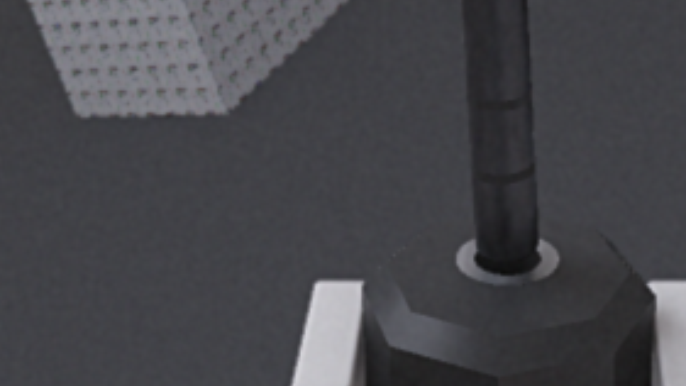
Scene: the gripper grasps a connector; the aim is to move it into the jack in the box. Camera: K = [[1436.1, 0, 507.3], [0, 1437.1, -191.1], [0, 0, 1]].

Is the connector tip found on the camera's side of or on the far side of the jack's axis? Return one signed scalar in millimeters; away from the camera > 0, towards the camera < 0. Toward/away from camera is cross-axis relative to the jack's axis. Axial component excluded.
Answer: -0.1
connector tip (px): (507, 252)
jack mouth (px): (507, 258)
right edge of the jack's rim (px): (541, 258)
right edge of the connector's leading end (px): (530, 251)
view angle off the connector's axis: 60°
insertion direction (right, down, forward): [0.00, 0.98, 0.20]
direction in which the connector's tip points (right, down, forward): [0.05, 0.97, 0.22]
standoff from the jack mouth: 0.7 mm
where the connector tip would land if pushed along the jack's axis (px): (507, 259)
